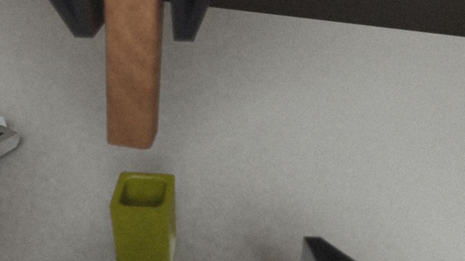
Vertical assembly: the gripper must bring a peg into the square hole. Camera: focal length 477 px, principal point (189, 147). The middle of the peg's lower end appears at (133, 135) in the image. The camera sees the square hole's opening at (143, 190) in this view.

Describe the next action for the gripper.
Tilt the peg's tail end 5° left and 2° closer to the camera, pivoting on its tip. Turn it 3° counterclockwise, as seen from its tail end. Shift the peg 1 mm right and 4 mm farther from the camera. Then guide it straight in.
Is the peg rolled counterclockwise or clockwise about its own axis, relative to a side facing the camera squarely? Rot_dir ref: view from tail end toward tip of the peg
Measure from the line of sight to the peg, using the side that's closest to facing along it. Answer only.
clockwise
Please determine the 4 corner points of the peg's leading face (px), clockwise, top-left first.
(117, 121), (159, 127), (150, 150), (104, 144)
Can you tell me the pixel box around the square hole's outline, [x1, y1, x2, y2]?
[117, 176, 167, 206]
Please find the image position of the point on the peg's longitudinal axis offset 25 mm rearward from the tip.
(135, 12)
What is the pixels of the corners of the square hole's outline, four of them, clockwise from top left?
(126, 176), (167, 178), (161, 206), (117, 204)
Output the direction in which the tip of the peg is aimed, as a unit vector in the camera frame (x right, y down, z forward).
[-0.08, 0.84, 0.54]
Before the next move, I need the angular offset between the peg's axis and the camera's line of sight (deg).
58°
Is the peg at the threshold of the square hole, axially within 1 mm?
no
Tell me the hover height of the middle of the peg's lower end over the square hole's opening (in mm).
18 mm
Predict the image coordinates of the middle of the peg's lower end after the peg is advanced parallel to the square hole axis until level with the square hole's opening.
(138, 201)
